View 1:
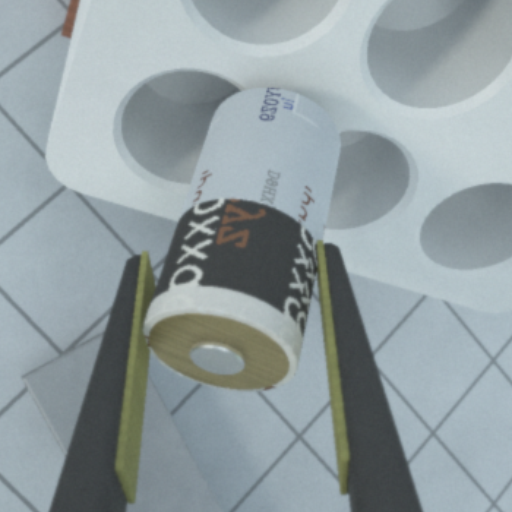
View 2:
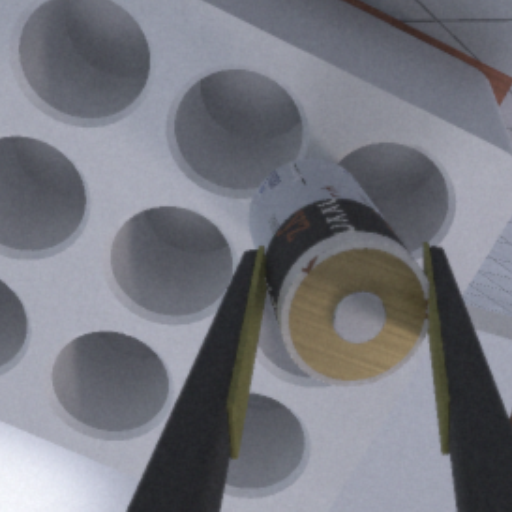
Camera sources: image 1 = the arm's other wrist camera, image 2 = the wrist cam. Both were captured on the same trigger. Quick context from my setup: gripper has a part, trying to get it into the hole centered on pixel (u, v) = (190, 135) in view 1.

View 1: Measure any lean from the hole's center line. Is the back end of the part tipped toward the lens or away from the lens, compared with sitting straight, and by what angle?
Away from the lens, 7°
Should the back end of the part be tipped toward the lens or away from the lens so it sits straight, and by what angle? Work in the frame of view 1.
Toward the lens, 7°
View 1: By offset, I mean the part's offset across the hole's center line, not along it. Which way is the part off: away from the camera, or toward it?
toward
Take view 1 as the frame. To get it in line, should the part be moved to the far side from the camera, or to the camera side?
To the far side from the camera, 1.7 mm.
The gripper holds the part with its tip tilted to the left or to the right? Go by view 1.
The tip is tilted to the right.
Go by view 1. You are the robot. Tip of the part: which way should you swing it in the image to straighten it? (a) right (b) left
b
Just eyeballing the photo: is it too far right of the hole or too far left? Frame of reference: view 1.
It's too far right.
